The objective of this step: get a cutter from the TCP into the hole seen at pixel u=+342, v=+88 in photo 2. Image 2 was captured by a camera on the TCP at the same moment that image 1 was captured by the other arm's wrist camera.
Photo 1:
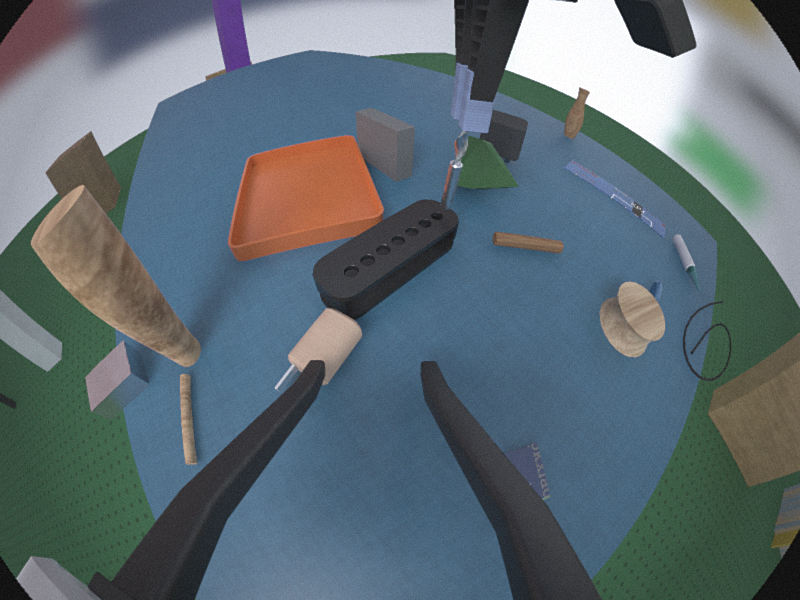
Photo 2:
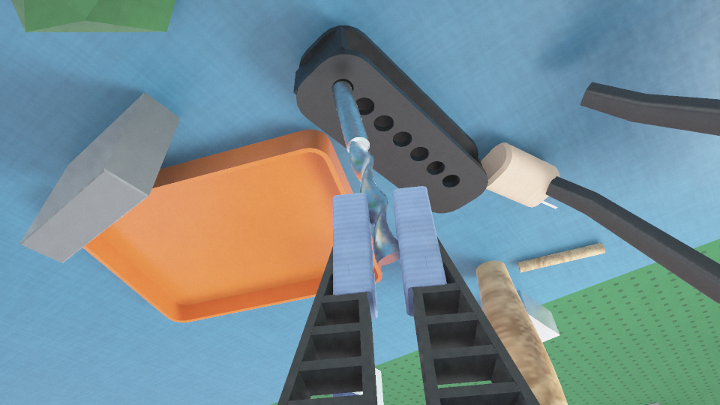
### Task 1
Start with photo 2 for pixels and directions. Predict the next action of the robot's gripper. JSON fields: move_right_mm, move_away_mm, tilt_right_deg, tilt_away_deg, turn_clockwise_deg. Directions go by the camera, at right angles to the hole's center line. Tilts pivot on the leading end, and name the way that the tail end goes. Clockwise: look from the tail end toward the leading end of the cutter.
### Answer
{"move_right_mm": 0.5, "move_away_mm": 4.6, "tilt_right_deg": -8, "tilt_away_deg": 2, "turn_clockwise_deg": 0}

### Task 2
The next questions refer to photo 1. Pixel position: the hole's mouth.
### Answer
(437, 215)

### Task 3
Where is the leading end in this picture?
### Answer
(445, 206)

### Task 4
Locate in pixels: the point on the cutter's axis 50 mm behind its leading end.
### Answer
(461, 144)

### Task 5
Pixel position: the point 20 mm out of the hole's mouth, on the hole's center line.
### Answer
(440, 191)

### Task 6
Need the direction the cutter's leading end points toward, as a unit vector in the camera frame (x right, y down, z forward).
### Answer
[-0.04, 0.44, 0.90]

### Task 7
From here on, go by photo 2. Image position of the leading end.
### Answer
(341, 89)

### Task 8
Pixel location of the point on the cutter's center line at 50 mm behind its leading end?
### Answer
(366, 175)

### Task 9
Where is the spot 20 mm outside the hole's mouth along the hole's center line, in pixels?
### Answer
(343, 118)

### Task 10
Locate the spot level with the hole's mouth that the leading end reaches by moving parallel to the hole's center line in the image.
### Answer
(341, 78)

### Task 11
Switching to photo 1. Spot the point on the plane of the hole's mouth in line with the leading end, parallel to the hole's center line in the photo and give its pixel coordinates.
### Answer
(443, 215)
